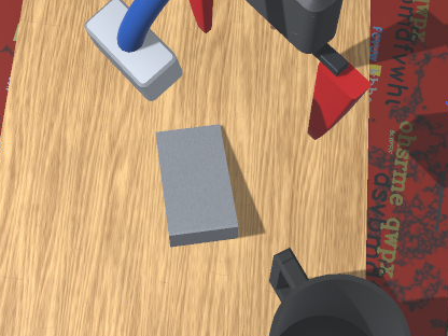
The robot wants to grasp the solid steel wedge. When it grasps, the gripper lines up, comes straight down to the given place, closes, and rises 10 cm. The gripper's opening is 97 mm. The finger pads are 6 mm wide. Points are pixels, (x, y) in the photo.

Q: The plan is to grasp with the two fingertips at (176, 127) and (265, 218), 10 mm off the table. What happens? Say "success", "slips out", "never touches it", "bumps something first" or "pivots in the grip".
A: slips out
